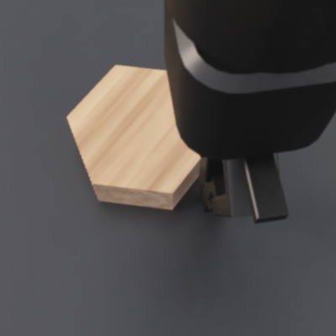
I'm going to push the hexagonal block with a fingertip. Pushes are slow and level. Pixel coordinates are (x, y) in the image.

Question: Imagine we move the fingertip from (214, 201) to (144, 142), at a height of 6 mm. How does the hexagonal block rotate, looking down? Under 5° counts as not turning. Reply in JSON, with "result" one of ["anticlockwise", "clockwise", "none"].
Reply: {"result": "none"}
